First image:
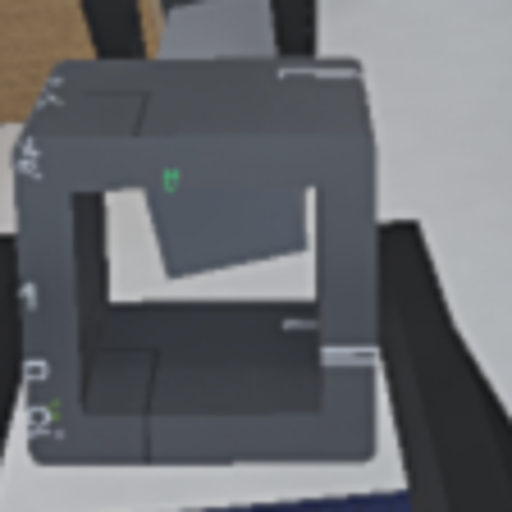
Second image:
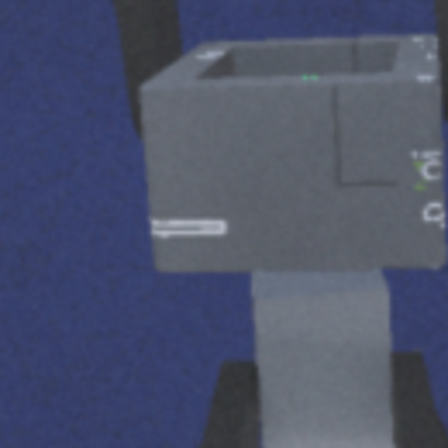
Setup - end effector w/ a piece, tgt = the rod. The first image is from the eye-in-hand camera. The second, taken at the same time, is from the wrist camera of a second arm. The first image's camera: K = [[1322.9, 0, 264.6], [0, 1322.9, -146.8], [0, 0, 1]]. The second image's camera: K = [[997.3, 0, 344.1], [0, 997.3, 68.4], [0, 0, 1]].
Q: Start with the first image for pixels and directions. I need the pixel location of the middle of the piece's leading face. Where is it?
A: [210, 203]

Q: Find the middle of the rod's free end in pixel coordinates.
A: [220, 200]

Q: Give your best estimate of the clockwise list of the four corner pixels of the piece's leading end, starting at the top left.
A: [50, 59], [362, 55], [364, 341], [65, 344]

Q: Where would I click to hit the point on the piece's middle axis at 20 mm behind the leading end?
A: [199, 301]

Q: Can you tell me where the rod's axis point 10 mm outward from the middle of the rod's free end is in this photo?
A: [216, 242]

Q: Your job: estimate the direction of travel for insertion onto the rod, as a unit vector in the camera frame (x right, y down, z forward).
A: [0.01, -0.18, 0.98]

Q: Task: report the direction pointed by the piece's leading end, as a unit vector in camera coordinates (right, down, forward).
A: [0.01, -0.18, 0.98]

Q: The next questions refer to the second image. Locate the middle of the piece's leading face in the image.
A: [314, 222]

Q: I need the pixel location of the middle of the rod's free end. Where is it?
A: [315, 269]

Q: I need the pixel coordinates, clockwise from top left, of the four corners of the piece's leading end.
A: [214, 186], [442, 181], [446, 269], [151, 273]

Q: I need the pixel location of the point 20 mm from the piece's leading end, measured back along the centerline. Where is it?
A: [304, 63]

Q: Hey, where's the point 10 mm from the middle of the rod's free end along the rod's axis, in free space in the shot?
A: [310, 194]

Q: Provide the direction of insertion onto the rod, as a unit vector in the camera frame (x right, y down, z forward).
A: [0.05, 0.98, 0.18]

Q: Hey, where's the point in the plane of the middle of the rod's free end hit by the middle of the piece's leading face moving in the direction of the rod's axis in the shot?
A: [317, 278]

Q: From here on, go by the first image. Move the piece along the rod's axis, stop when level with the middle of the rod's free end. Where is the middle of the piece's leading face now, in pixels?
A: [214, 173]

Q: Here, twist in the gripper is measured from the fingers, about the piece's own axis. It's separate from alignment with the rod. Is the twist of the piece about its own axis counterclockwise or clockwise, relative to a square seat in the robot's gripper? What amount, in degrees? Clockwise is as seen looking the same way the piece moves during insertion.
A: 0 degrees

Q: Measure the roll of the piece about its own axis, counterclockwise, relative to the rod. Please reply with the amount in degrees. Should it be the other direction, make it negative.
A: -12

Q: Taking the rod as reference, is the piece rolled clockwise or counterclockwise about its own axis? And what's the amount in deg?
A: clockwise, 12 degrees

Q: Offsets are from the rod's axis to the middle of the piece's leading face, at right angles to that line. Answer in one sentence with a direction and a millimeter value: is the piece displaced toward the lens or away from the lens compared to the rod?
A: It is displaced 3 mm toward the lens.

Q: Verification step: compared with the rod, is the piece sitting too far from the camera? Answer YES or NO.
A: NO

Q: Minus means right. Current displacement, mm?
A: 1 mm

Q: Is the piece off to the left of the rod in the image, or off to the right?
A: It's off to the left.
